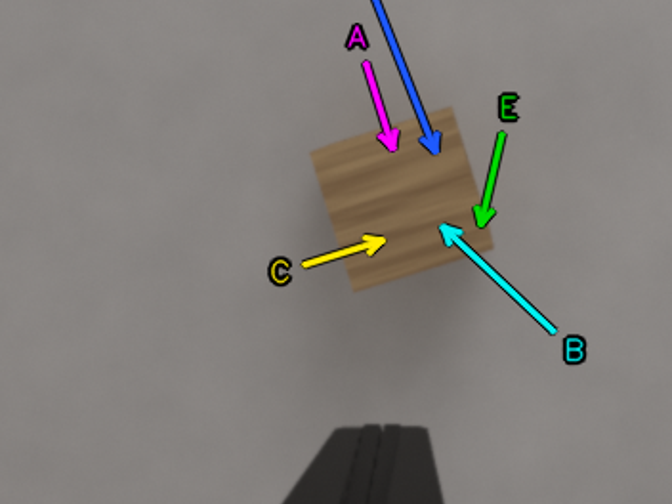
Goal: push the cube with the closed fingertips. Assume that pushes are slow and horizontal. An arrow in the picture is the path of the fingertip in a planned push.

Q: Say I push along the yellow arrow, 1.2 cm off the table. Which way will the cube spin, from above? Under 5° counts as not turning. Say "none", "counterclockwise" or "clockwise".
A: counterclockwise

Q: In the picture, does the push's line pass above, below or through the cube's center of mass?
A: Below it

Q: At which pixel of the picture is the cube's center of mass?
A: [406, 192]
